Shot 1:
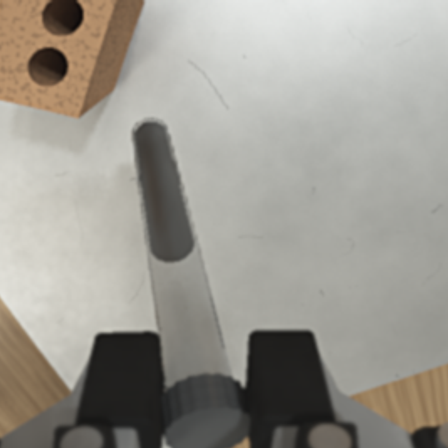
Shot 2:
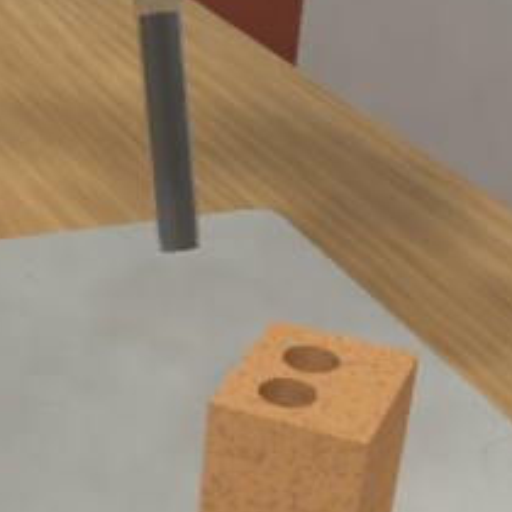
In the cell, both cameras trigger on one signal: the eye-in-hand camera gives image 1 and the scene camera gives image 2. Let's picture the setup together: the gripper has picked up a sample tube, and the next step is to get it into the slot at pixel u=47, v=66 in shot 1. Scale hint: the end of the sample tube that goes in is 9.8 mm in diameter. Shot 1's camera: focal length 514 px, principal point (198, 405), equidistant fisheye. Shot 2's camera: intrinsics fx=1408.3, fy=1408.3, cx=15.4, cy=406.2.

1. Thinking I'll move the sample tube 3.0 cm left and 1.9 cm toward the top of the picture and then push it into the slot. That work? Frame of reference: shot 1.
Not yet. Swing the sample tube's back end 9° left and 13° toward the top of the picture, pivoting on its leading end. Then make that move, and guide it straight in.
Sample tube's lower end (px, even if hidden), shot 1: (149, 132)
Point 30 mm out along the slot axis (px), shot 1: (13, 78)
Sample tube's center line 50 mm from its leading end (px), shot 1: (171, 243)
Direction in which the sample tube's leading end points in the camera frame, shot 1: [-0.15, -0.81, 0.56]
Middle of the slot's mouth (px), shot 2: (311, 359)
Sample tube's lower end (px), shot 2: (178, 247)
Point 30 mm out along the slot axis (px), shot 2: (327, 230)
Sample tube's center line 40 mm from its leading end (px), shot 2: (162, 64)
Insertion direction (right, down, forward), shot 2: [0.00, 0.85, 0.52]
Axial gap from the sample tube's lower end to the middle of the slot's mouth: 1.5 cm
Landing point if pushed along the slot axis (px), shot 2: (174, 308)
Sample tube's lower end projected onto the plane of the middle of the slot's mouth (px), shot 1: (154, 122)
